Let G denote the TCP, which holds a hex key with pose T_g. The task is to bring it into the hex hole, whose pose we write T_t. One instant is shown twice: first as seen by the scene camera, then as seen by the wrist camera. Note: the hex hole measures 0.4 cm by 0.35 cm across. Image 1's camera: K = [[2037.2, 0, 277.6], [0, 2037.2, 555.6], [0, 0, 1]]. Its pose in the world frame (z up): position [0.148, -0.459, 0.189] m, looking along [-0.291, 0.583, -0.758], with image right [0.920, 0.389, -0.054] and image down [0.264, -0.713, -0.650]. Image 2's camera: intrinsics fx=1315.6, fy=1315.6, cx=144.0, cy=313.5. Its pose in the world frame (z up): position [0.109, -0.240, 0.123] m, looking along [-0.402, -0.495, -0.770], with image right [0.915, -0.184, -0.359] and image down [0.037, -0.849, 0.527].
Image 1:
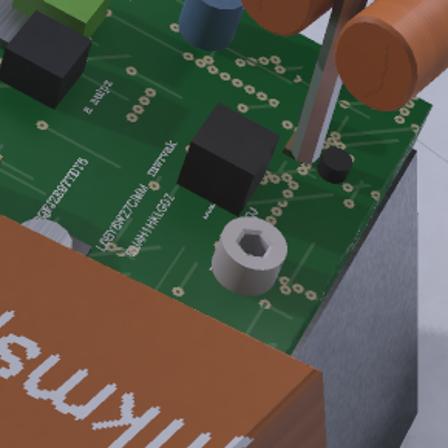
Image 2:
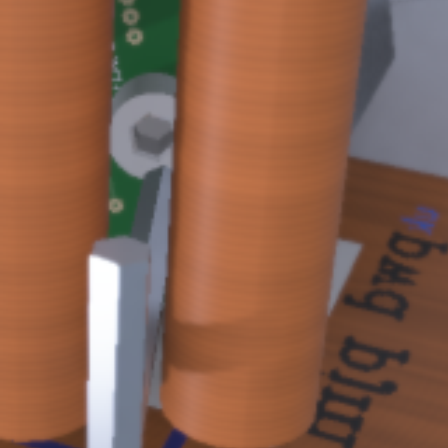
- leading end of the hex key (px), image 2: (163, 183)
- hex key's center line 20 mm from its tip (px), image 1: (343, 26)
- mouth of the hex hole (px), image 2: (154, 137)
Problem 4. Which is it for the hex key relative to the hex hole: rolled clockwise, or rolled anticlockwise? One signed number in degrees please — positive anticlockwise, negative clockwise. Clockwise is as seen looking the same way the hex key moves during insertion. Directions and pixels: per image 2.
-12.7
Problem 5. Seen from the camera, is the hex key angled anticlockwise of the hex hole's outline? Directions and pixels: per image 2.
No
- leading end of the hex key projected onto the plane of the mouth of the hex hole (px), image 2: (163, 112)
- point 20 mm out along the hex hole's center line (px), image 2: (152, 239)
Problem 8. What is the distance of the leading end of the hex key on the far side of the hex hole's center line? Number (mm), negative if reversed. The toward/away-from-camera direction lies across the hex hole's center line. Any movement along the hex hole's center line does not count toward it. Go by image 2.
-2.4
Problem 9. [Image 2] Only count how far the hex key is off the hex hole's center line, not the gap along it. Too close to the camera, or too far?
Too close.
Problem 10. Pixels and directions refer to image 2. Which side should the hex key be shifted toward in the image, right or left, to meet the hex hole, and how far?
Left, 0.8 mm
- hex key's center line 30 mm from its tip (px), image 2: (121, 396)
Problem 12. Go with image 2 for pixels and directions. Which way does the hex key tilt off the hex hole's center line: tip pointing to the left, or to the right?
right
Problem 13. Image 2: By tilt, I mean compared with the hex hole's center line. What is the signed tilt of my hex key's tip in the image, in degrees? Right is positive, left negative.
4.6°
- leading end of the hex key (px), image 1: (304, 155)
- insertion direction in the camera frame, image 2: [0.01, -0.51, 0.86]
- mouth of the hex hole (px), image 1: (254, 243)
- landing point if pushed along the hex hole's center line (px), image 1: (270, 236)
